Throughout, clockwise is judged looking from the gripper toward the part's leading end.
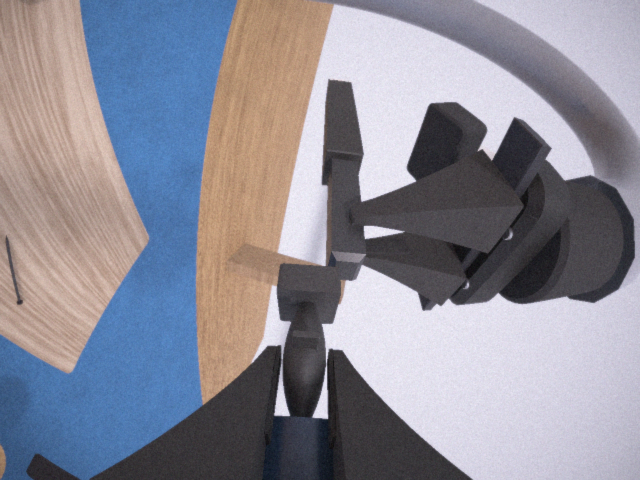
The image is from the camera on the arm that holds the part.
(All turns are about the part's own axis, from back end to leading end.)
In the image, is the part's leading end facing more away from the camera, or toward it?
Away
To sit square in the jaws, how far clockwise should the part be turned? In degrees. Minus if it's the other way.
0
